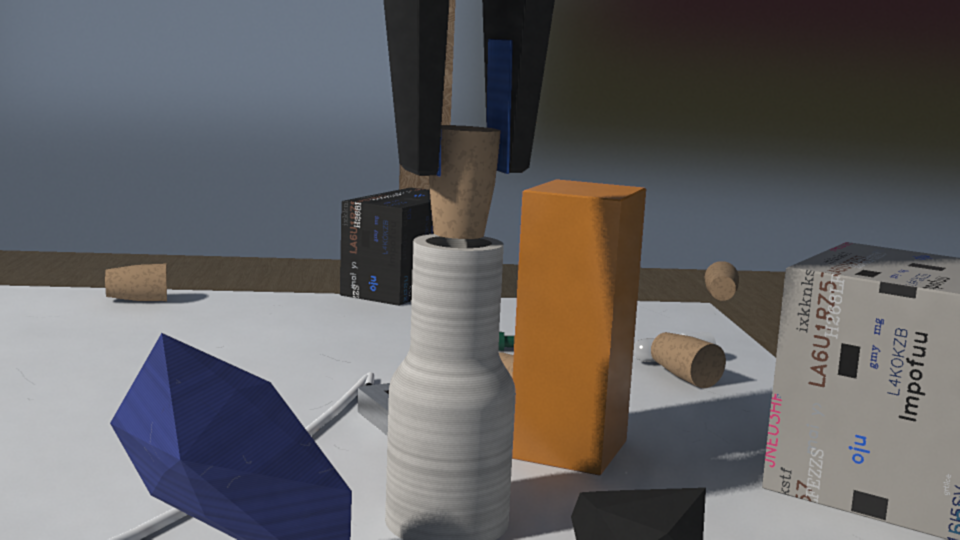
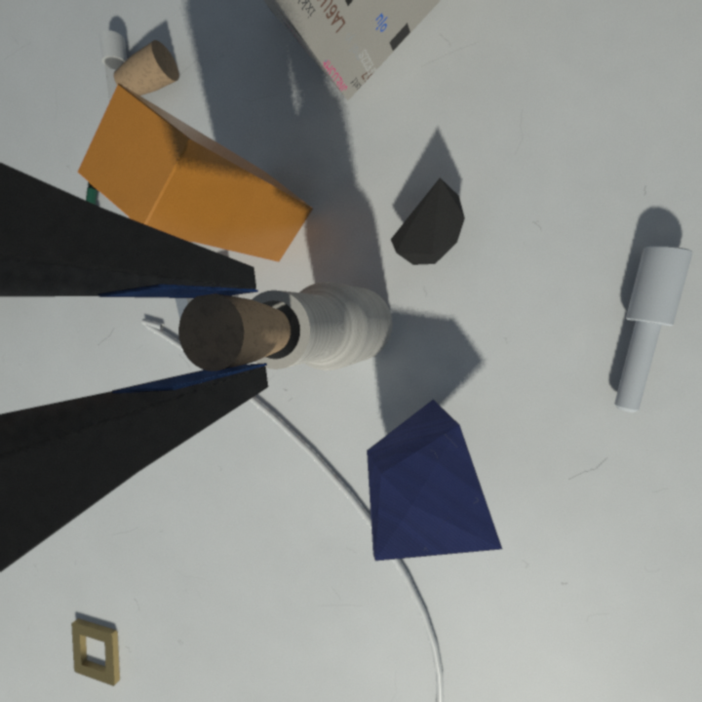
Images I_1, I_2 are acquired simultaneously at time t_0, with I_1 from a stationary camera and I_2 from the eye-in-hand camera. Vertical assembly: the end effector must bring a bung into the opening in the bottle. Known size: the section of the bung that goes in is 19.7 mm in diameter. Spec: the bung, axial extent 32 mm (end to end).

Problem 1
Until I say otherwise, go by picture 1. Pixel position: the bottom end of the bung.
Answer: (458, 234)
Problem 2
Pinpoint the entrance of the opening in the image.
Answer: (458, 241)
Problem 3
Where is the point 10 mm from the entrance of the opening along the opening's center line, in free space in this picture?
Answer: (460, 208)
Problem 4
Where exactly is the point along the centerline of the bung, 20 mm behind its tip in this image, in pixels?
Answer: (462, 167)
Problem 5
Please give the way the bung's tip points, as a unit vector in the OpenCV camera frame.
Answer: [-0.06, 0.98, 0.20]
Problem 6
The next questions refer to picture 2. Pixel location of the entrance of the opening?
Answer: (273, 330)
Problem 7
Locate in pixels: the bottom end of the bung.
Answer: (270, 330)
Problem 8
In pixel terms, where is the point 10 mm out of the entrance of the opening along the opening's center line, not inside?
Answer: (258, 331)
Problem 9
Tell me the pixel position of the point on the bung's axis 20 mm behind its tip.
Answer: (235, 331)
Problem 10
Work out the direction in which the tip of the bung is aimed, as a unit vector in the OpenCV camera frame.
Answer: [0.33, -0.06, 0.94]
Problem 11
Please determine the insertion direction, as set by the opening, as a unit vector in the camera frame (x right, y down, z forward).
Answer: [0.33, -0.08, 0.94]
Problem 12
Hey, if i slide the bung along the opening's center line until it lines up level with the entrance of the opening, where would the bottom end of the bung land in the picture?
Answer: (273, 330)
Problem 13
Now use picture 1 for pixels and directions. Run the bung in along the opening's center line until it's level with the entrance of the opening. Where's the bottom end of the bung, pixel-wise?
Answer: (458, 241)
